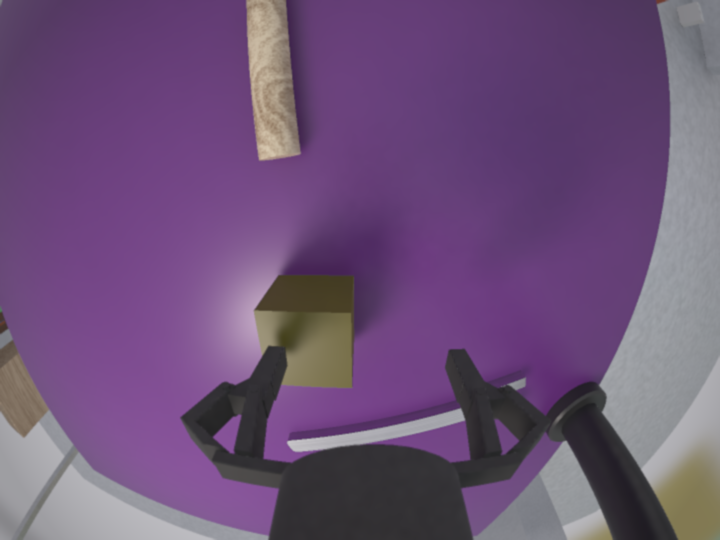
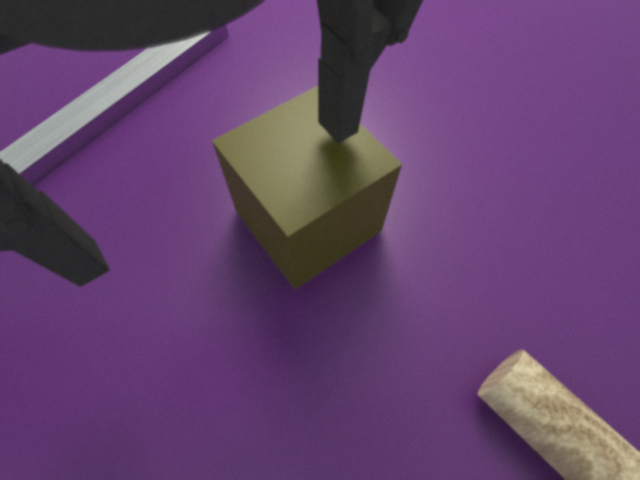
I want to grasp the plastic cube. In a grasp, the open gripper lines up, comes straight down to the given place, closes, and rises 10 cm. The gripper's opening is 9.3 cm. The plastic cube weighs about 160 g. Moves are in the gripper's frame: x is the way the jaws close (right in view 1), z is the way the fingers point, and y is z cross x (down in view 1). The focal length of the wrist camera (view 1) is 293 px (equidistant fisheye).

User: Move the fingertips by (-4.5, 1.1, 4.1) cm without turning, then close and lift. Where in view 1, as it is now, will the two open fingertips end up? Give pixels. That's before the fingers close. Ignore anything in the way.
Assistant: (242, 331) and (367, 337)

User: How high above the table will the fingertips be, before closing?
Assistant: 2.2 cm

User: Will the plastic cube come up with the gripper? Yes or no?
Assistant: Yes

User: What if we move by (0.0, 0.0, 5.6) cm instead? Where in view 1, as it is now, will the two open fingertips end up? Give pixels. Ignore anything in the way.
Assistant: (303, 311) and (428, 313)

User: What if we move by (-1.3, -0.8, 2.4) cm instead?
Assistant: (274, 322) and (420, 326)

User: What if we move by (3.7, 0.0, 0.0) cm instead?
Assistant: (350, 359) and (502, 355)
